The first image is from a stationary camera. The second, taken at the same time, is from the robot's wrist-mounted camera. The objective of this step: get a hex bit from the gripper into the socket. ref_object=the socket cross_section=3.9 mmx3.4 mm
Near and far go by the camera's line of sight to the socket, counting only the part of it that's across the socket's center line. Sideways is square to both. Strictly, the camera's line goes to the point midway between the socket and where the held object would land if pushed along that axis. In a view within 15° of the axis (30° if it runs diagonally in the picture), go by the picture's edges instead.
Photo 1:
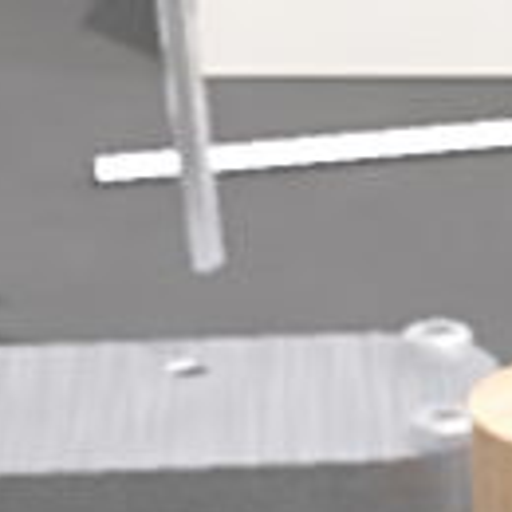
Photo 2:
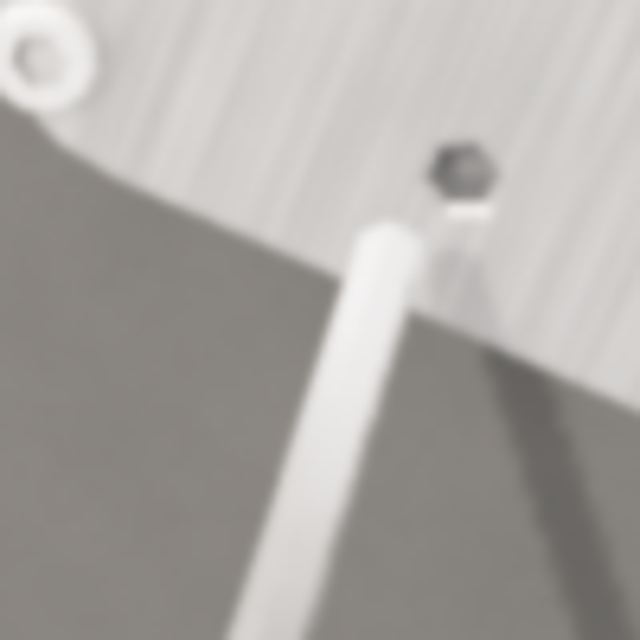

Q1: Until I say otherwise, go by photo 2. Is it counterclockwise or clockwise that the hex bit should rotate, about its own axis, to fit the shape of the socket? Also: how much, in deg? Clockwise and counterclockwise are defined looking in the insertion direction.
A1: clockwise, 21°
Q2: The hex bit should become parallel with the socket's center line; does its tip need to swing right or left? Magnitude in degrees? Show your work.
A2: Tip at (390, 250)
30 mm back along its center line: (290, 575)
If it were straight, that would be at (246, 578)
The difference has a component of 38.5 px right
At about 23.72 px/mm, that's 38.5 / 23.72 = 1.6 mm
Its tail end leans asin(1.6 / 30) = 3° that way, so its tip points left
Final answer: right, 3°
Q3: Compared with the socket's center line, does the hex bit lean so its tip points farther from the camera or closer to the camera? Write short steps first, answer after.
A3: If it were straight, the hex bit would be seen about 30° from end-on
It's seen about 28° from end-on
Its tail end leans 30 - 28 = 2° closer to the camera, so its tip points farther from the camera
Final answer: farther
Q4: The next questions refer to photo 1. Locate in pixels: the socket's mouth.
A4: (190, 368)
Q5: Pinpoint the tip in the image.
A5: (205, 265)
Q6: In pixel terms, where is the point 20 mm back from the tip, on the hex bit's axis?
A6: (181, 48)
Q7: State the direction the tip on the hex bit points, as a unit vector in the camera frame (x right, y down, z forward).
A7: [0.08, 0.88, 0.47]
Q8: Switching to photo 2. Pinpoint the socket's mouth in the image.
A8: (461, 178)
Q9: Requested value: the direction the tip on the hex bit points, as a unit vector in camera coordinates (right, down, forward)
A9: [0.09, -0.30, 0.95]
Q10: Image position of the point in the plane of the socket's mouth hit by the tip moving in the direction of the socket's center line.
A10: (428, 164)
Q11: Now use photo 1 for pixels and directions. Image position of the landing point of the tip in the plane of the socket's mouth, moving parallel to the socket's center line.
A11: (210, 367)
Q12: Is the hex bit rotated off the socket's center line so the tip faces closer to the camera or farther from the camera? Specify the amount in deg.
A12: farther, 2°
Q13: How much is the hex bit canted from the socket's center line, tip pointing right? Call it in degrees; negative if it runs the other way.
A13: 3
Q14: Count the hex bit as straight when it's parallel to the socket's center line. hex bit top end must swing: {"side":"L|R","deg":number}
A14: {"side":"R","deg":3}
